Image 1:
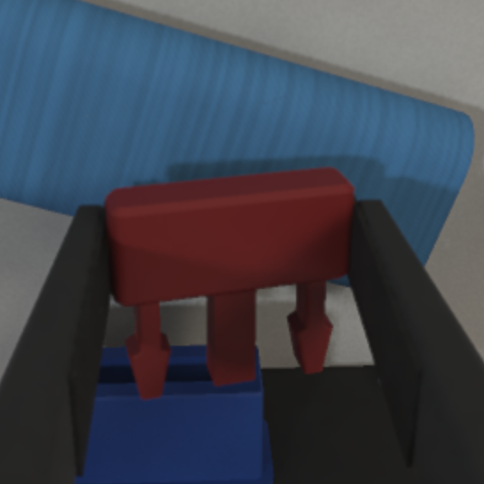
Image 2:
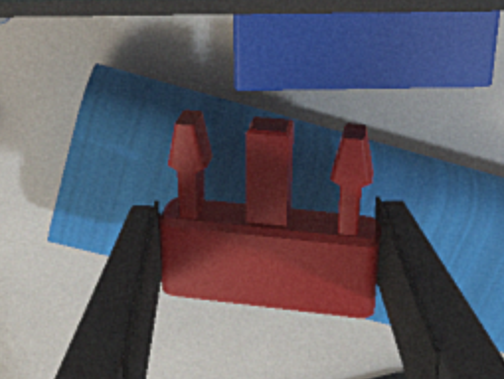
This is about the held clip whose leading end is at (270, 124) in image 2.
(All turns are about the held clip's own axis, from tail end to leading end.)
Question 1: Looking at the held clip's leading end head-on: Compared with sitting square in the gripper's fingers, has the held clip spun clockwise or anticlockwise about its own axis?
Clockwise
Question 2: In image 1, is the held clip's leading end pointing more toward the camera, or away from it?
Away
